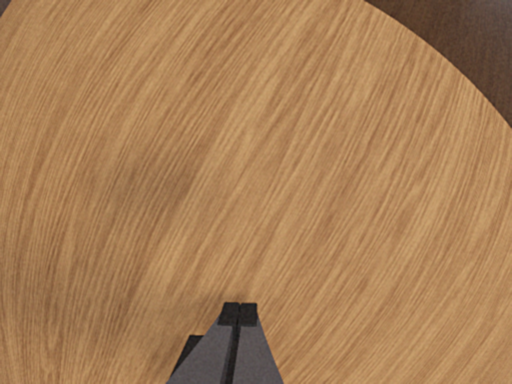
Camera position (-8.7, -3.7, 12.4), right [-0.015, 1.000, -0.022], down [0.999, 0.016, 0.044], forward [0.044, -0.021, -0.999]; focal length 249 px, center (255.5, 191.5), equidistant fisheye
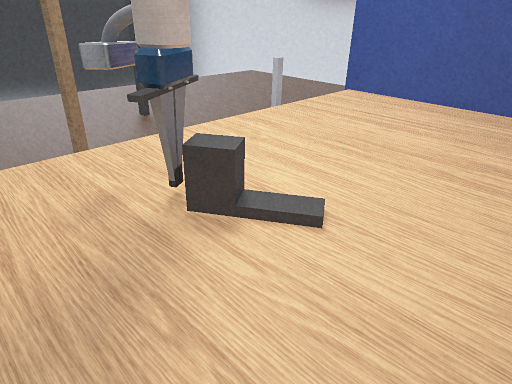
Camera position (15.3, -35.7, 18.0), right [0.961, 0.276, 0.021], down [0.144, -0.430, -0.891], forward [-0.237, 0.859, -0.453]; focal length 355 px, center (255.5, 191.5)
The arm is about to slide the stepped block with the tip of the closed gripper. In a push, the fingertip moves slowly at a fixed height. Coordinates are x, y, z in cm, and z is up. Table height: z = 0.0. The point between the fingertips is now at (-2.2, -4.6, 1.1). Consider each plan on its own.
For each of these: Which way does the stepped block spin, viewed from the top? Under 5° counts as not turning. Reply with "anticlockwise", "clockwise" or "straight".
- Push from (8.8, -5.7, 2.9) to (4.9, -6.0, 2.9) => straight
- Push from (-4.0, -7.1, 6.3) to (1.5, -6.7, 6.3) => straight
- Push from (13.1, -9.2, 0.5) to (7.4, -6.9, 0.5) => anticlockwise
